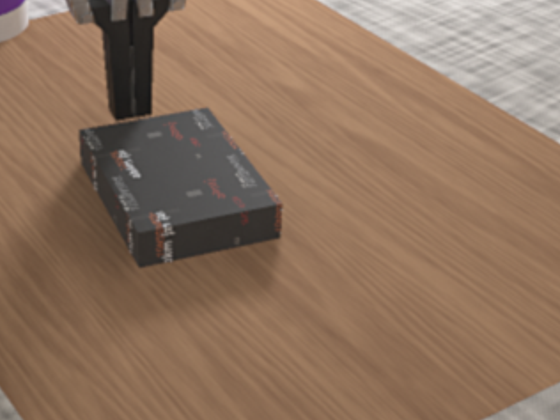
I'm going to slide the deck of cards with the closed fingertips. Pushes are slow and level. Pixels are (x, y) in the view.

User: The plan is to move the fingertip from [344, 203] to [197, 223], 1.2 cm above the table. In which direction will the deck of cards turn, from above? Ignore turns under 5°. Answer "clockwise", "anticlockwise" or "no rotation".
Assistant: clockwise
